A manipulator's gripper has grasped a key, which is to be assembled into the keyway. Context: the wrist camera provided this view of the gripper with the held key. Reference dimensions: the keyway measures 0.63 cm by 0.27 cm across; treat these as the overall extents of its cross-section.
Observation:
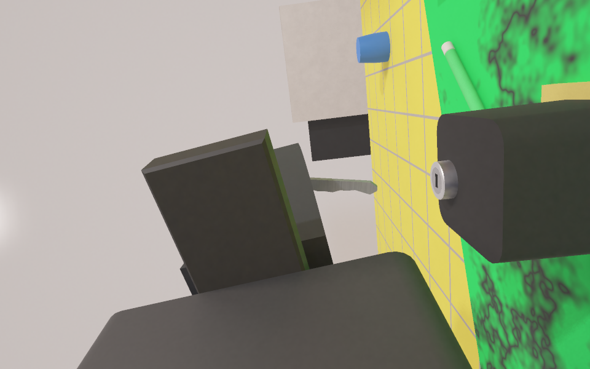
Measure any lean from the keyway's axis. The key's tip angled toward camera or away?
toward
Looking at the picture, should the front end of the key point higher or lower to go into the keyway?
higher
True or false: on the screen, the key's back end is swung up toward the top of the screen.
True
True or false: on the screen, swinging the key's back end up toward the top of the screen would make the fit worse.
True
